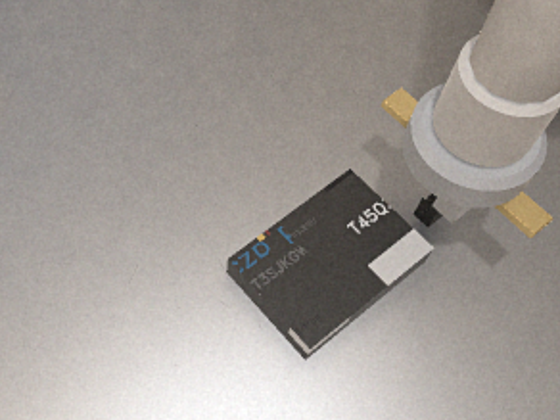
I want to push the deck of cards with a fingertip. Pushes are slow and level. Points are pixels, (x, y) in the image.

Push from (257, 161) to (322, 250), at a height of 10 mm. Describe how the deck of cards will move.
It slides along with almost no turn.
